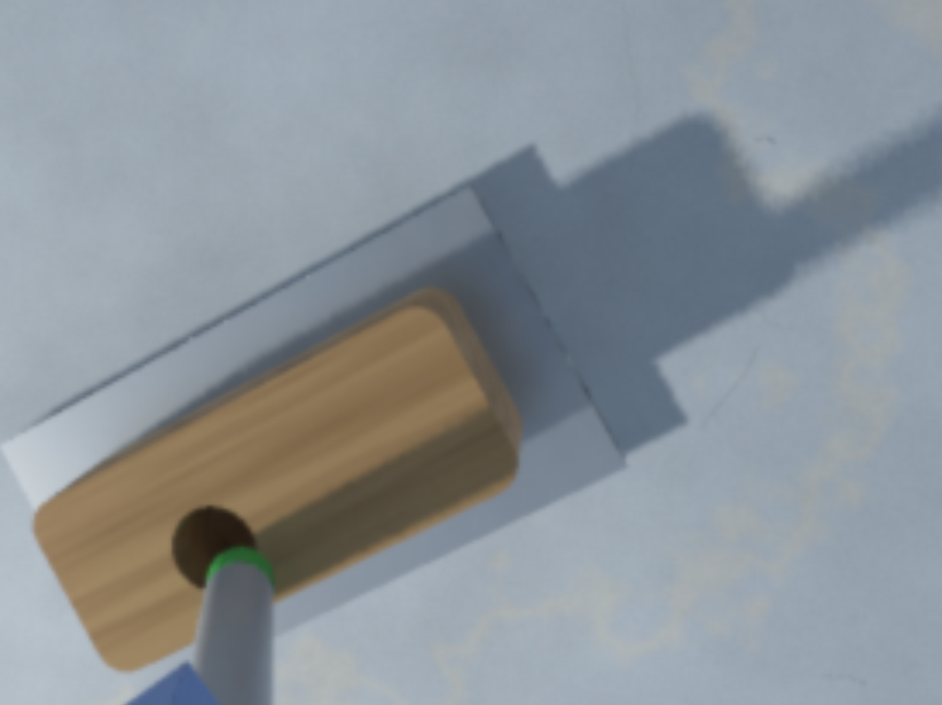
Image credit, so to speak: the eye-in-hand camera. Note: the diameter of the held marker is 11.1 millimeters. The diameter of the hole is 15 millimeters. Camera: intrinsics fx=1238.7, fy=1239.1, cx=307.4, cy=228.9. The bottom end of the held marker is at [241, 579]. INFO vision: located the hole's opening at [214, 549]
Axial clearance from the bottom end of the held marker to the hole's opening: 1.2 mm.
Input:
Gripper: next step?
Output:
Swing the held marker's back end 12.7° left and 4.8° toward the bottom of the picture, pivoting on its leading end. Shift the held marker 5.0 mm left and 4.3 mm toward the top of the picture. Then push it straight in.
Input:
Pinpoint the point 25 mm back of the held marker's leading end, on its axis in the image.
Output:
[235, 627]
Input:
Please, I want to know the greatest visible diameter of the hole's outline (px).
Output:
89
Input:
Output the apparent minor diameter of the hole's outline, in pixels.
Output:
82
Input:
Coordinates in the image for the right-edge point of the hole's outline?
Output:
[257, 552]
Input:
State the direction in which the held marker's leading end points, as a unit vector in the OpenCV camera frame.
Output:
[-0.02, 0.00, 1.00]
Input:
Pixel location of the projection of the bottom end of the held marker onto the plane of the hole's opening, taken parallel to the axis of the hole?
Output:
[242, 576]
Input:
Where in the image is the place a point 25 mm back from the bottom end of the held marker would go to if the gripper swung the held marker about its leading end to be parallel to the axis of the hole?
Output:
[198, 639]
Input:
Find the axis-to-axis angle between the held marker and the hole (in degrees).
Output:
13.6
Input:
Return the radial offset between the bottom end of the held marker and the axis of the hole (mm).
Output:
6.6
